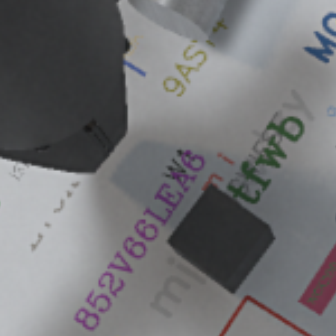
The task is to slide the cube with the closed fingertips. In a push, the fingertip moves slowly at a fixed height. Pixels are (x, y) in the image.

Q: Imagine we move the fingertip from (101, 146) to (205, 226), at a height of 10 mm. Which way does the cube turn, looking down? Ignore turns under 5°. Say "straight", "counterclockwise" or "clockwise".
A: straight
